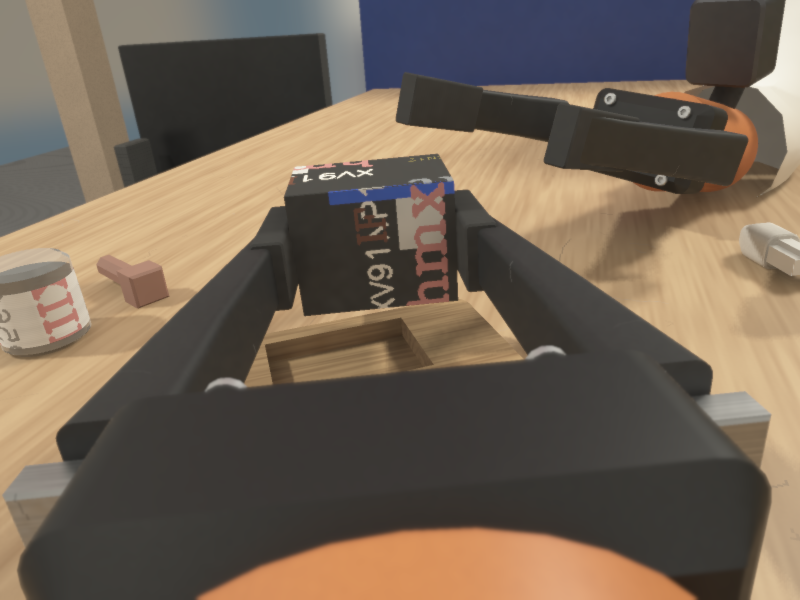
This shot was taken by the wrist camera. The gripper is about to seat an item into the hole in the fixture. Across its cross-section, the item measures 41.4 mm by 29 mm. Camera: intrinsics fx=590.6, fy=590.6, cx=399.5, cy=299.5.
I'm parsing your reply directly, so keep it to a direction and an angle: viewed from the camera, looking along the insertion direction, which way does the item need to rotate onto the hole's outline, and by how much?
counterclockwise 13.0°

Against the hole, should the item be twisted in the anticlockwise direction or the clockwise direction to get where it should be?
anticlockwise

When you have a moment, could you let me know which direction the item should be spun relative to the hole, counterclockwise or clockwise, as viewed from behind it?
Counterclockwise

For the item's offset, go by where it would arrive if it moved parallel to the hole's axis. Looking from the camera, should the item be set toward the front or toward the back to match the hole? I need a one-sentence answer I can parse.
It should be set toward the front.

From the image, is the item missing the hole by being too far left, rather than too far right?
No

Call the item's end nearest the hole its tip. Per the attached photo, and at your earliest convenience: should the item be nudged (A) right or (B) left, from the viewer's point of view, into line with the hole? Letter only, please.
B

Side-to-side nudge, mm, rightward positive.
-11.5 mm
